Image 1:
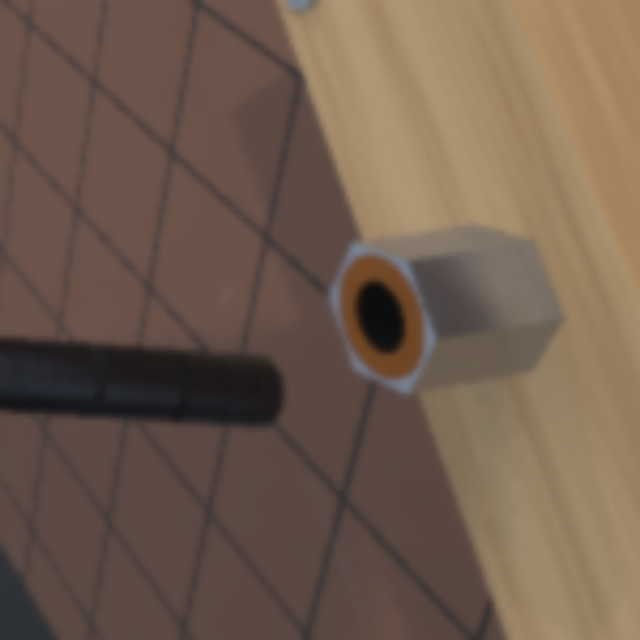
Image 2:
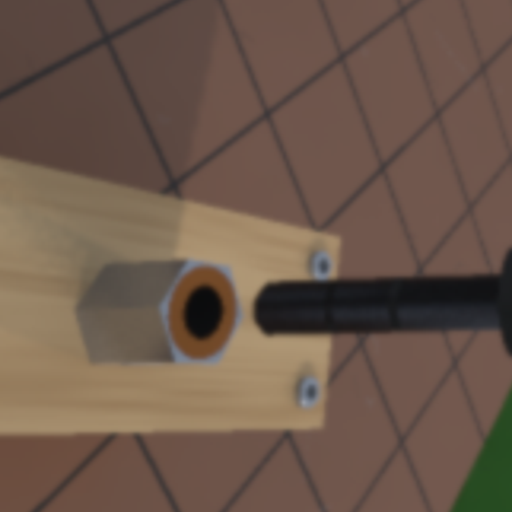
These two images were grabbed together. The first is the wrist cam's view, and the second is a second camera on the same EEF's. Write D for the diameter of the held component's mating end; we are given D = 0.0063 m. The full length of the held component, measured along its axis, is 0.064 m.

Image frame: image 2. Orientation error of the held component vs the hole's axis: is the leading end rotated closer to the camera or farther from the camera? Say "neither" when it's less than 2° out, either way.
Closer
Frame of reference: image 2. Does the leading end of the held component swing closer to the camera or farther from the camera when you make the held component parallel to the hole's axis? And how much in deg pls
Farther, 12.9°
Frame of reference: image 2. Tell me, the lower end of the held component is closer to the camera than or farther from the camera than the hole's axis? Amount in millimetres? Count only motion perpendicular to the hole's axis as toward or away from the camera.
Closer, 4.9 mm
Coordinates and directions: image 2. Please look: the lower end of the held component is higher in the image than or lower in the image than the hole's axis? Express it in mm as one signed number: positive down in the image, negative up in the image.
-0.2
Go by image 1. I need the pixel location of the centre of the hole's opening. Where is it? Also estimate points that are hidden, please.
x=380, y=316
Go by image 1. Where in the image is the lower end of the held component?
x=272, y=392
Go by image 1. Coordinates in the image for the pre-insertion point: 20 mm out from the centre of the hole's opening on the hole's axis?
x=183, y=349
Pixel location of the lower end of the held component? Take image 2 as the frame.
x=262, y=308
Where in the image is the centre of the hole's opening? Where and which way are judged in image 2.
x=203, y=312
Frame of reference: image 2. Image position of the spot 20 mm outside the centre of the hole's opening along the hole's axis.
x=338, y=307
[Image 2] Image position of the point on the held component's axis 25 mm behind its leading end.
x=470, y=302
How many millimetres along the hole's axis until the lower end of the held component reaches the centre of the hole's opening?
13.1 mm
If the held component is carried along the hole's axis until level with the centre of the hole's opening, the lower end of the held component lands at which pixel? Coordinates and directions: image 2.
x=173, y=311
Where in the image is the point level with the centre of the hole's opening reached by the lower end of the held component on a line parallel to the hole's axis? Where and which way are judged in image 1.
x=401, y=369
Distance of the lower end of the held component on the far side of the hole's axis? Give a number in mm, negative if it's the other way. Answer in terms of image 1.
-0.9
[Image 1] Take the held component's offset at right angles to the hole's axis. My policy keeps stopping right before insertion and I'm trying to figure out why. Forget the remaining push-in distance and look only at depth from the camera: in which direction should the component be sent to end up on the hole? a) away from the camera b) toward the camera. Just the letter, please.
a
